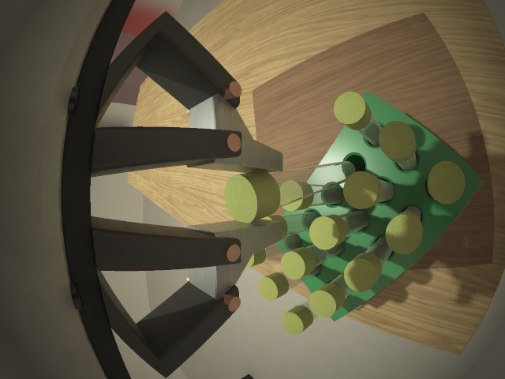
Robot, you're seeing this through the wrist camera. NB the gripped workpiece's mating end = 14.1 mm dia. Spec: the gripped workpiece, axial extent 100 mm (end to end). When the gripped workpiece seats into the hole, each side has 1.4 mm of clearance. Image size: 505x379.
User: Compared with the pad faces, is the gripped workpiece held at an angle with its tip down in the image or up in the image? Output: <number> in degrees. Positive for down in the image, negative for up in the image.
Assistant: -10
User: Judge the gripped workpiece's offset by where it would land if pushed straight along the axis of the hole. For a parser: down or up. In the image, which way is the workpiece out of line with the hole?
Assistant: down
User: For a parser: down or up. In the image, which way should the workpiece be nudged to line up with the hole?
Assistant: up
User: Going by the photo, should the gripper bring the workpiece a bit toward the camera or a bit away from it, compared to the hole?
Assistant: A bit toward the camera, 2.4 mm.
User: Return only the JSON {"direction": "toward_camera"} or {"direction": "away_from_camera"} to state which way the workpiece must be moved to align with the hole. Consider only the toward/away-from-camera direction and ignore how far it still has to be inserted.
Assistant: {"direction": "toward_camera"}
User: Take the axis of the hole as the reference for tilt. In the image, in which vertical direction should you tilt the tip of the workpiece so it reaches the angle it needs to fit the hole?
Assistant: Down
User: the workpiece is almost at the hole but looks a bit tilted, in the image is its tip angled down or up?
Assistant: its tip is angled up.
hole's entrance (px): (354, 165)
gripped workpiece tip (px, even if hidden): (346, 170)
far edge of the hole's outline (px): (344, 162)
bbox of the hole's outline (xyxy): [343, 154, 364, 177]
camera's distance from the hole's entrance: 15.7 cm
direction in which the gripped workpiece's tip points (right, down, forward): [0.72, -0.17, 0.68]
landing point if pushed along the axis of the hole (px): (349, 171)
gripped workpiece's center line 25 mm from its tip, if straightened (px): (332, 167)
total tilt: 10°
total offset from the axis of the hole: 5.5 mm
